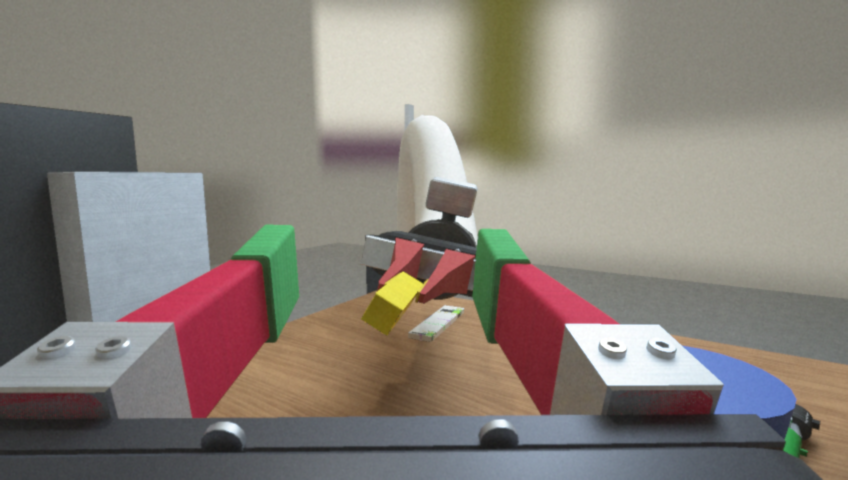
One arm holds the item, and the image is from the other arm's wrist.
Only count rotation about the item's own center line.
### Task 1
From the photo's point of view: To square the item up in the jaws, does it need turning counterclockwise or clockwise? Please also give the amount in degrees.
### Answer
Counterclockwise, 19°

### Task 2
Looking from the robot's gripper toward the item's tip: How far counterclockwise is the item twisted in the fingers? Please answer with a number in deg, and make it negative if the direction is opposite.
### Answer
19

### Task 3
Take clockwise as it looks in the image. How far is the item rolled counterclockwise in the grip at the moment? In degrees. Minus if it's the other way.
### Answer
-19

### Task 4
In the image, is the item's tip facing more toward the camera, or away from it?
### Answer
Toward
